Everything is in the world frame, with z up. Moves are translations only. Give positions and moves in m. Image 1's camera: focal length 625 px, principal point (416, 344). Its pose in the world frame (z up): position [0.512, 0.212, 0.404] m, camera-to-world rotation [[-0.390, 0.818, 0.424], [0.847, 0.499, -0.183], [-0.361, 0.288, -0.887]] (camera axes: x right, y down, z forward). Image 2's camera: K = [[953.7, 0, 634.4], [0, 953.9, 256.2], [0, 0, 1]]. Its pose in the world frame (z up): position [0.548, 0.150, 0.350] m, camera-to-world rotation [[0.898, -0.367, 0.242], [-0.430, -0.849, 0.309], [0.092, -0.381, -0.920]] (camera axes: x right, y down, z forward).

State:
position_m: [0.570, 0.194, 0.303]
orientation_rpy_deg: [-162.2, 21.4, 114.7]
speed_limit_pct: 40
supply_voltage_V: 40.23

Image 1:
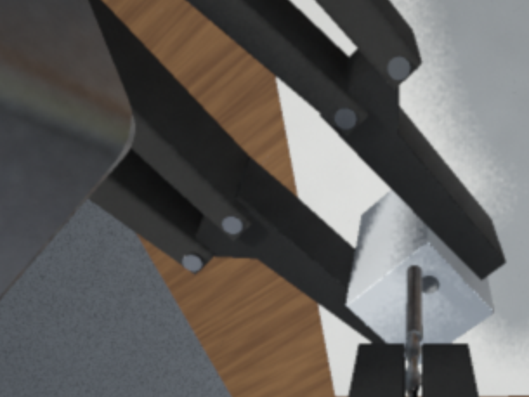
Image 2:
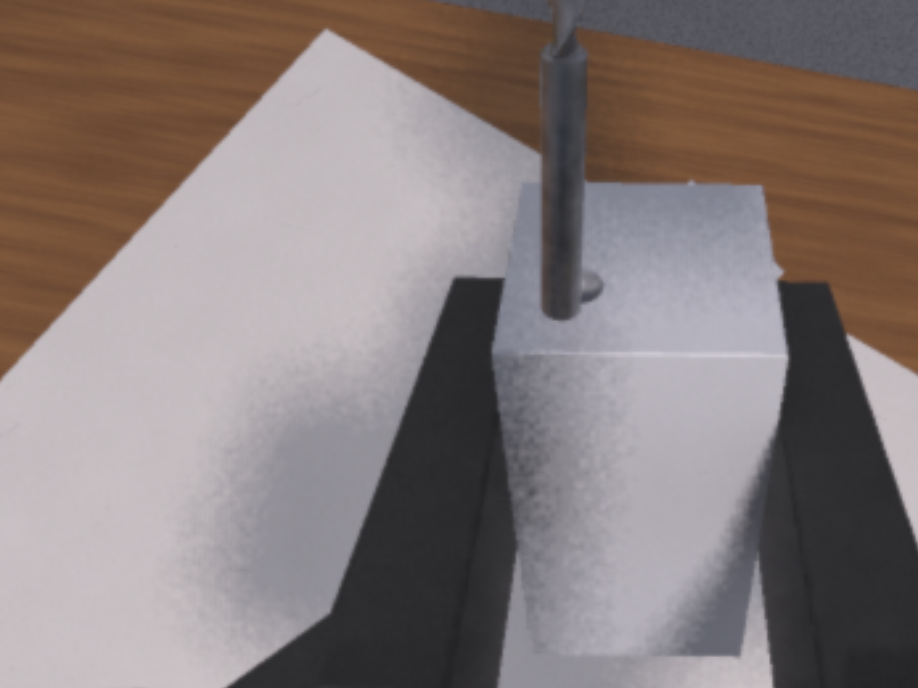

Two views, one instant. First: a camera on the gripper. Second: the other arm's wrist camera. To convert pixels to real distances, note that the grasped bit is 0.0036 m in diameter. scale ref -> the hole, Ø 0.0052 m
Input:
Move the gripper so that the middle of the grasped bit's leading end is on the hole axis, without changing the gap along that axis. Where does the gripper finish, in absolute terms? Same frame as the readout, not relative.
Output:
[0.574, 0.199, 0.300]
